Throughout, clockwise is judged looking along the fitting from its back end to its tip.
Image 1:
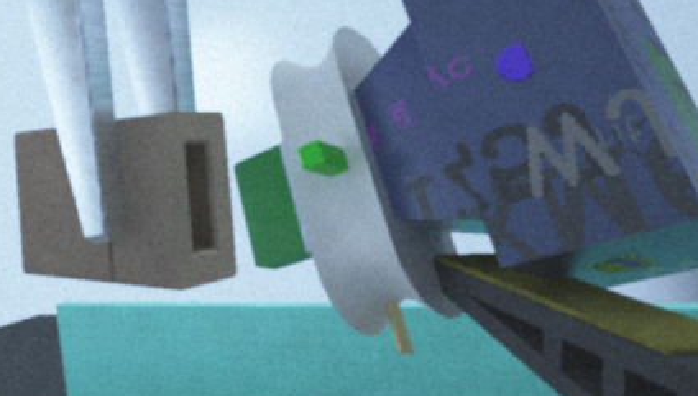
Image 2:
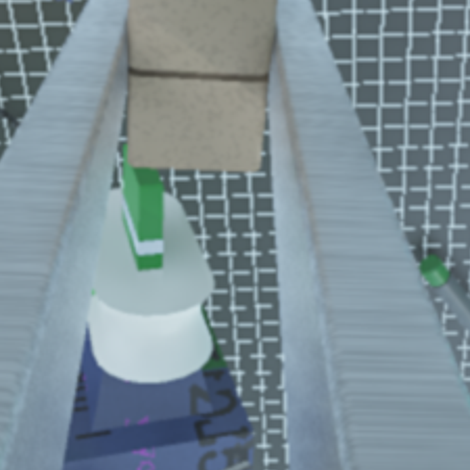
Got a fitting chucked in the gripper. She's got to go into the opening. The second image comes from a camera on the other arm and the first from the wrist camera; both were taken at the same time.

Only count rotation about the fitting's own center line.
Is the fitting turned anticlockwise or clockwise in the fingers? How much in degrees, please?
16° clockwise
